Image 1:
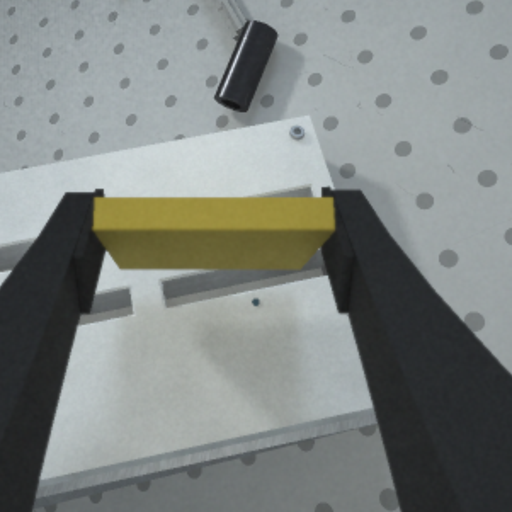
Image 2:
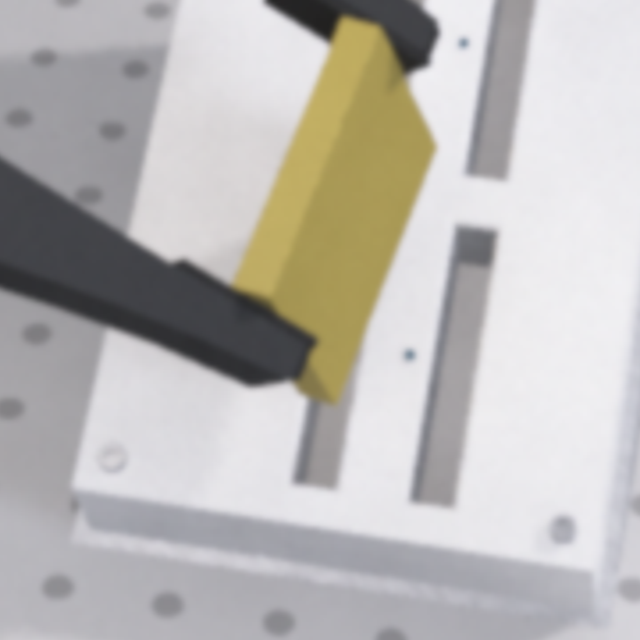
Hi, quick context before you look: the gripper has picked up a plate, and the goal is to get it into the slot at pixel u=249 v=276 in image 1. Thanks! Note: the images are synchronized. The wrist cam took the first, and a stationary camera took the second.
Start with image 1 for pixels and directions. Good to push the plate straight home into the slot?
No. Swing the plate's rear end 2° left and 9° to the far side, pivoting on its leading end. Roll it 11° counterclockwise, as seen from its rear end. Move the plate 11 mm right and 2 mm to the near side. Then slide it straight in.
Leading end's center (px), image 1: [209, 256]
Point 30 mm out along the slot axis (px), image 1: [254, 234]
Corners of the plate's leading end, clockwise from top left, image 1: [120, 243], [299, 244], [300, 269], [119, 269]
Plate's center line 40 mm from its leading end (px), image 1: [213, 218]
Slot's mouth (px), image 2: [338, 344]
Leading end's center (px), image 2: [370, 269]
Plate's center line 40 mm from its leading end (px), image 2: [312, 164]
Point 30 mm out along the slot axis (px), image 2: [324, 274]
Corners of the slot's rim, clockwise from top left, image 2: [341, 206], [385, 212], [335, 489], [289, 482]
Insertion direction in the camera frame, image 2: [0.08, 0.58, 0.81]
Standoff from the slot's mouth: 10 mm
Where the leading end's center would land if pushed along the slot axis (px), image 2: [374, 291]
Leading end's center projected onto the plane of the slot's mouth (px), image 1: [210, 268]
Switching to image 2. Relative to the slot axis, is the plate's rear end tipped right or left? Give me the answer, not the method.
Left
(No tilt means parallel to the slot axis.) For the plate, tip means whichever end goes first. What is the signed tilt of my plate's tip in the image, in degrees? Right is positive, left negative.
9°
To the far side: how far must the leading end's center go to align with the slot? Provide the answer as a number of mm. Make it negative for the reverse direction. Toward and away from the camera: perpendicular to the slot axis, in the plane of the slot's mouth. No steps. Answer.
-8
